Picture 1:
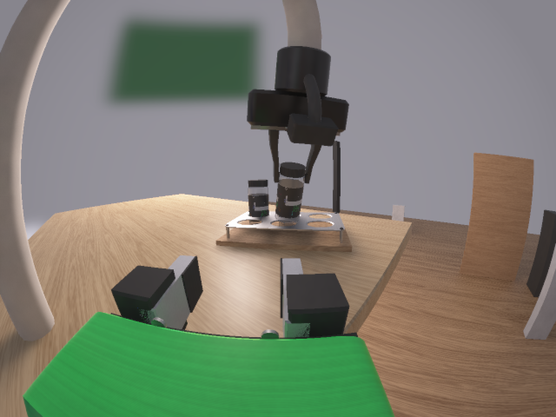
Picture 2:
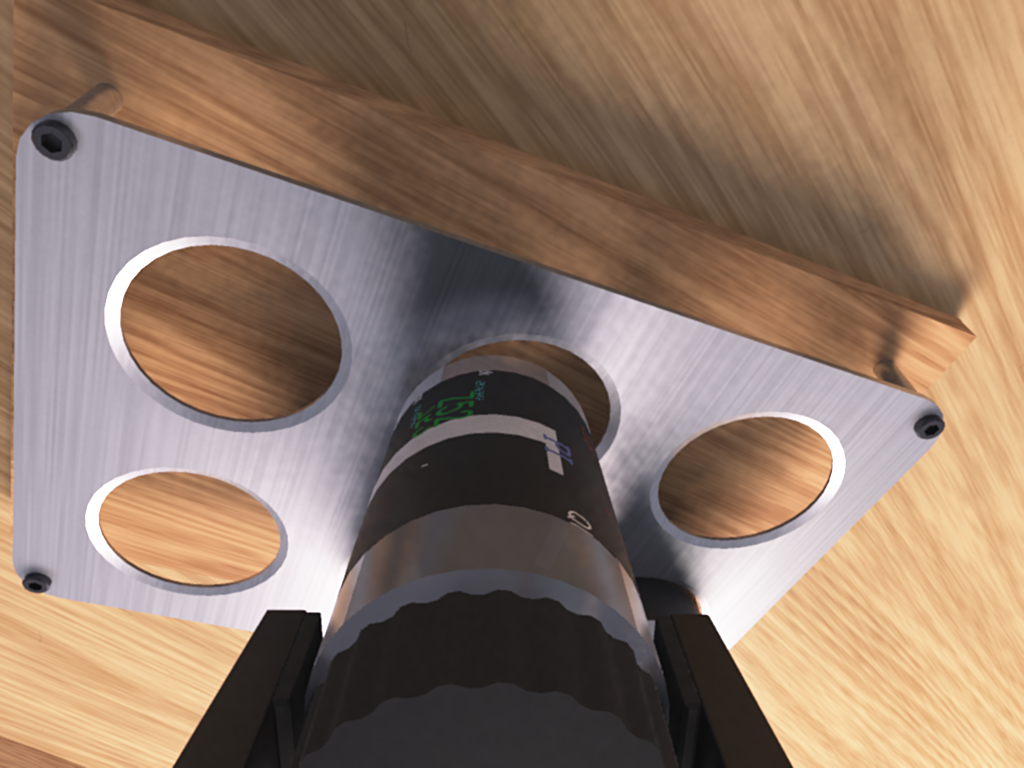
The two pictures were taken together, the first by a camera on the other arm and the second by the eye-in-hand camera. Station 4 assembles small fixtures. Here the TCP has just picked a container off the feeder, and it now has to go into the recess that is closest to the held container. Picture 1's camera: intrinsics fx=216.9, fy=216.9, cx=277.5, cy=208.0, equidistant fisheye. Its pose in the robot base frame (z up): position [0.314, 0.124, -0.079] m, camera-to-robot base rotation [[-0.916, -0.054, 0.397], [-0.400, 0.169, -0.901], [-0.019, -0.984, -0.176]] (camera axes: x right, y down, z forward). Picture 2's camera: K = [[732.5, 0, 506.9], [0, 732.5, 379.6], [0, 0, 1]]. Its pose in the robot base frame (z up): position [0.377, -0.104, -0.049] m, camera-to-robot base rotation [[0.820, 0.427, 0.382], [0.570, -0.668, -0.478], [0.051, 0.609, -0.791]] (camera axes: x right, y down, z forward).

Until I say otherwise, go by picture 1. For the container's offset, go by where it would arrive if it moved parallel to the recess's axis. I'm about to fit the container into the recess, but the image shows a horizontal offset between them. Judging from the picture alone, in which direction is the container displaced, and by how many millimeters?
Right, 5 mm.
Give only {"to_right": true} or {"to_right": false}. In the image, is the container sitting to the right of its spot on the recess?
{"to_right": true}
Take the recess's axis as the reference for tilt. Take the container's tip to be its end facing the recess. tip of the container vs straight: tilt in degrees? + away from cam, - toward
+18°
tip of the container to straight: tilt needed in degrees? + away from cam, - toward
-18°
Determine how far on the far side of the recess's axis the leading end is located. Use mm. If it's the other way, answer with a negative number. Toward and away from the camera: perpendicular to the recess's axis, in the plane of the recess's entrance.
0
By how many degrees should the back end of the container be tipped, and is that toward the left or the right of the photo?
6°, toward the left.
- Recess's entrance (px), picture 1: (283,222)
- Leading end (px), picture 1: (287,218)
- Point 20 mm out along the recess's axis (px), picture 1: (283,210)
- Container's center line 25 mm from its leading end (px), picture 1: (288,203)
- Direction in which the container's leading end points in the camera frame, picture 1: [-0.08, 0.88, 0.47]
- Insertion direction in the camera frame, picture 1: [0.02, 0.98, 0.18]
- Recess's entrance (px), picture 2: (515,422)
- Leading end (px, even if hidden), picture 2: (492,444)
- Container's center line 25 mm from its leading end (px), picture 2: (491,508)
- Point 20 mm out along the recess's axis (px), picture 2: (521,494)
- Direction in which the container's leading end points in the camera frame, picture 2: [-0.01, -0.33, 0.94]
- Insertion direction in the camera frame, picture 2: [-0.05, -0.61, 0.79]
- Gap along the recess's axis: 7 mm
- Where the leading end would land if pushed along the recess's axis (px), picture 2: (490,420)
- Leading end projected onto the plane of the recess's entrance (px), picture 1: (287,222)
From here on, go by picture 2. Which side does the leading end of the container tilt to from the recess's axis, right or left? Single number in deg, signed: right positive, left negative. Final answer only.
1
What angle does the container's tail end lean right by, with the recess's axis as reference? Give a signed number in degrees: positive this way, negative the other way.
-1
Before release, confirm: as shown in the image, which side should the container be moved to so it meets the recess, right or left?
Right
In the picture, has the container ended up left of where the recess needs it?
Yes
